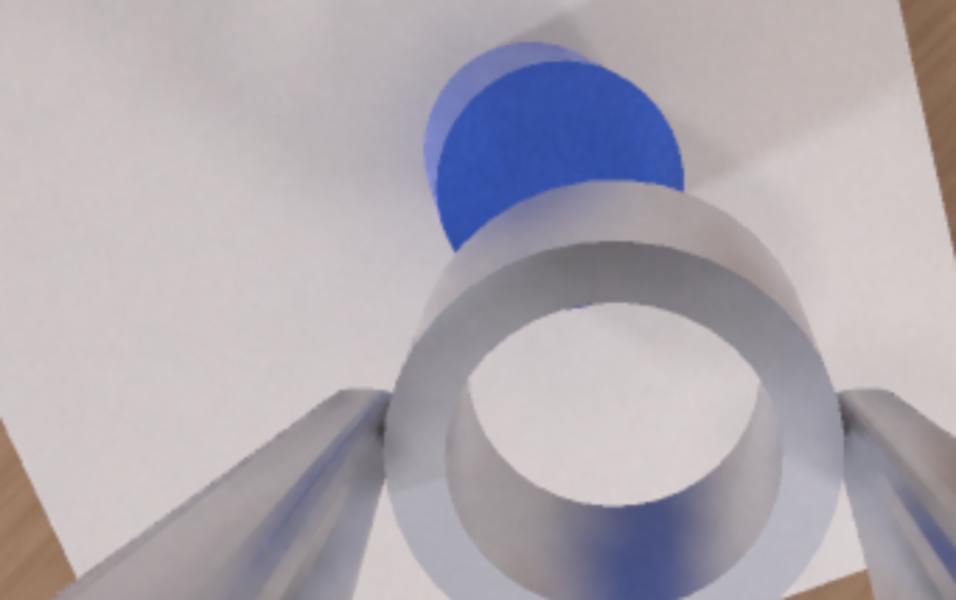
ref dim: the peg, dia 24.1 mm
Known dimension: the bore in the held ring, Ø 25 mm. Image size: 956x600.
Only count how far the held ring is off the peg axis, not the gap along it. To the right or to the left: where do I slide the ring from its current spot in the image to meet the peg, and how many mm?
To the left, 1.5 mm
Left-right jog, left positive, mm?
1.5 mm
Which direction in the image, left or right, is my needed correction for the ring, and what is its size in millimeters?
Left, 1.5 mm
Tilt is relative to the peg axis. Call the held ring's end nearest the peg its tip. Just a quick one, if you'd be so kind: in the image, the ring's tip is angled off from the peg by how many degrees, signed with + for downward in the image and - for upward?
-4.0°
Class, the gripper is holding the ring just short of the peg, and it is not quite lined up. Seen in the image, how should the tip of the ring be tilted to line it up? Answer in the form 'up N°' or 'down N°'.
down 4.0°
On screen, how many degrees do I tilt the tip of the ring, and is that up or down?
4.0°, down
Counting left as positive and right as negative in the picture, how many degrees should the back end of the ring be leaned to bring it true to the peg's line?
-9.9°
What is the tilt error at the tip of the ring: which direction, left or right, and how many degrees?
Right, 9.9°
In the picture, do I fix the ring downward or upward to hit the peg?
Fix it upward in the picture.
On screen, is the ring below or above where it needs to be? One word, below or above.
below
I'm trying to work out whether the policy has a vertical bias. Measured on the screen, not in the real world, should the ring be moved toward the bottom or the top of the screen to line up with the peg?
Top
